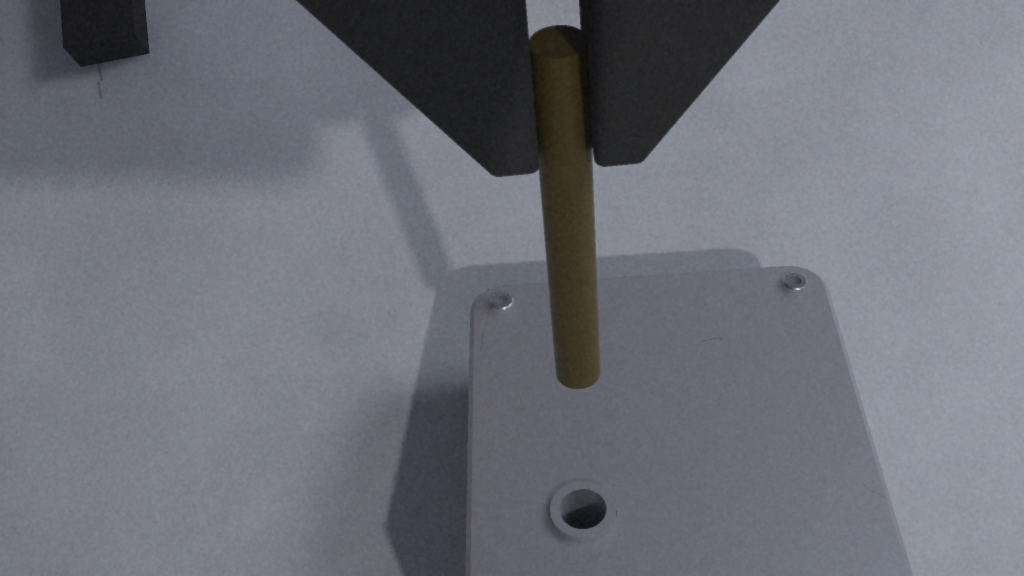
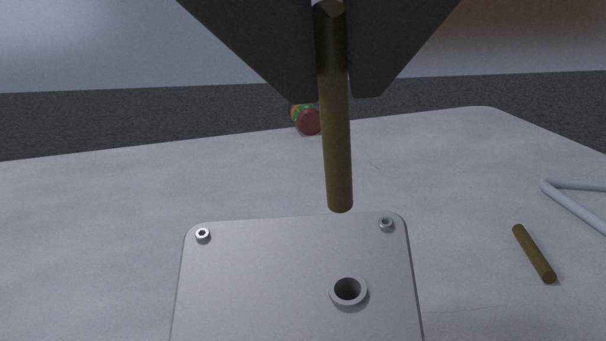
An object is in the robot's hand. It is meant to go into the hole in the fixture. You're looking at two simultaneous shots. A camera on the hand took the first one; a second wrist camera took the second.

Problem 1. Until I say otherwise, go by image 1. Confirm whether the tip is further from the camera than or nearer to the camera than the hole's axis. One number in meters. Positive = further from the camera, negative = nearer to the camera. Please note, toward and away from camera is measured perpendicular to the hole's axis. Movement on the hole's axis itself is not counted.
-0.0005
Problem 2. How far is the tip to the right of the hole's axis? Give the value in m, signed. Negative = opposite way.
0.0005
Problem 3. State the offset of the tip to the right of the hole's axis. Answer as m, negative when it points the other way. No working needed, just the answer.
0.0005
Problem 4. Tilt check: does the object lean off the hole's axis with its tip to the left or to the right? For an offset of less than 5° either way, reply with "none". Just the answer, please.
none
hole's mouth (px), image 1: (582, 508)
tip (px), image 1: (578, 371)
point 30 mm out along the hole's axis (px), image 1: (573, 369)
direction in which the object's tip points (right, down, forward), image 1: [0.08, 0.70, 0.71]
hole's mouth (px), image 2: (347, 288)
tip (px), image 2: (340, 203)
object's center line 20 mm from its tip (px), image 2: (335, 132)
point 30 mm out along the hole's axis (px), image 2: (342, 205)
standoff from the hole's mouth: 0.0302 m
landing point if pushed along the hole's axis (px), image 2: (345, 286)
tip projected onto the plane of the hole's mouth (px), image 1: (586, 511)
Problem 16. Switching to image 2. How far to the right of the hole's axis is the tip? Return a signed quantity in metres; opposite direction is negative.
-0.0005
